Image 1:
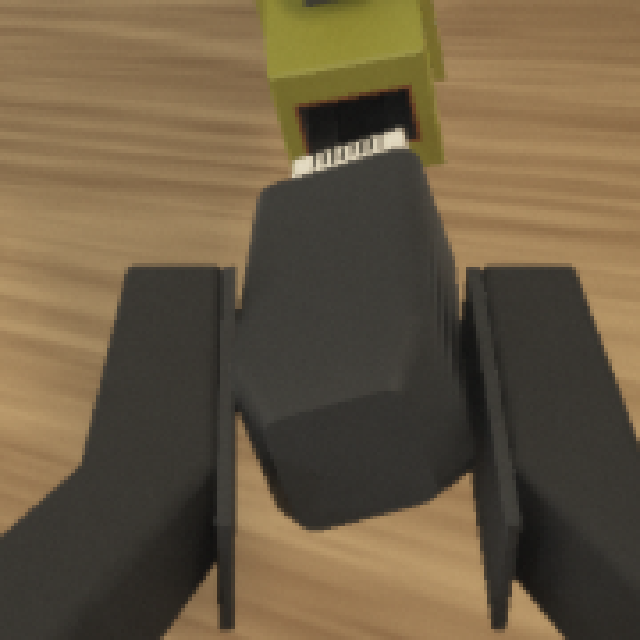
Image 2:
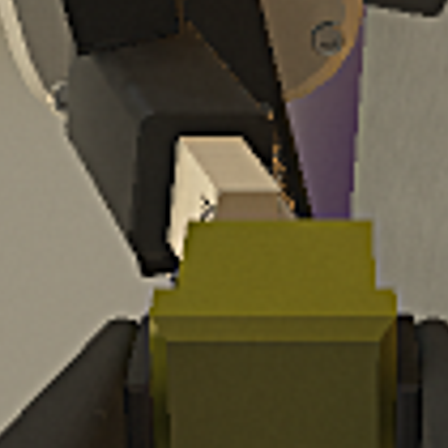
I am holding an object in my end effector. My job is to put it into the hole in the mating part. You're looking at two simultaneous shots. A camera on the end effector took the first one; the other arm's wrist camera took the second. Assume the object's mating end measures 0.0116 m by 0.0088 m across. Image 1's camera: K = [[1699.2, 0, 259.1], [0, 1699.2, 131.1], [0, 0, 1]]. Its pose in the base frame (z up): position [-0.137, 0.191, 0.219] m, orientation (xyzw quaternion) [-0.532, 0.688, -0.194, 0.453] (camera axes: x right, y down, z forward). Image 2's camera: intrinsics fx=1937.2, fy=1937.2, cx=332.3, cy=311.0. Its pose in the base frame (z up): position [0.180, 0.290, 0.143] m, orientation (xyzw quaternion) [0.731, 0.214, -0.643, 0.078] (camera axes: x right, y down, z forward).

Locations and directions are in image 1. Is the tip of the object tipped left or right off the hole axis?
Right
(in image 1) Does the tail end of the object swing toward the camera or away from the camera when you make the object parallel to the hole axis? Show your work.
If it were straight, the object would be seen about 40° from end-on
It's seen about 22° from end-on
Its tail end leans 40 - 22 = 18° toward the camera, so its tip points away from the camera
Answer: Away
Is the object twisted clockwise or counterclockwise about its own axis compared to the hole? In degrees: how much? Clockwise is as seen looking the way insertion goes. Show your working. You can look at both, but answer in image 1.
Across its tip, its midline runs from (304, 188) to (412, 156)
Matched to the hole, that would run from (302, 181) to (413, 163)
So it's rolled about 8° counterclockwise
Answer: Counterclockwise, 8°
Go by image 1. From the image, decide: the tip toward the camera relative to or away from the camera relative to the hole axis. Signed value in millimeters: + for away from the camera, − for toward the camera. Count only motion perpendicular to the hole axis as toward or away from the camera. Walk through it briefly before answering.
Image 1: tip at (358, 172), hole at (358, 122)
Image 2: tip at (243, 245), hole at (281, 305)
Let g be the gap along the axis, d the offset away from image 1's camera, and s the offset to the right in image 1
s ≈ -0.5 mm
In image 1 it looks 5.1 mm out along the axis: 0.62 g + 0.78 d = 5.1
In image 2 it looks -4.0 mm across the axis (right is positive): 0.99 d + 0.17 s = -4.0
Solving: g = 13.2 mm, d = -4.0 mm
Answer: -4.0
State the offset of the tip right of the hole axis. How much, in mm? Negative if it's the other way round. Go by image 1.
-0.5
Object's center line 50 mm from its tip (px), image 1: (351, 424)
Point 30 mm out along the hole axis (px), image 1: (375, 316)
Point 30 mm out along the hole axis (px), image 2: (288, 179)
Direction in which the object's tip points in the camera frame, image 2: [0.31, 0.43, -0.85]
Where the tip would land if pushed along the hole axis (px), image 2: (237, 304)
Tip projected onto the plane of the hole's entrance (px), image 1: (351, 94)
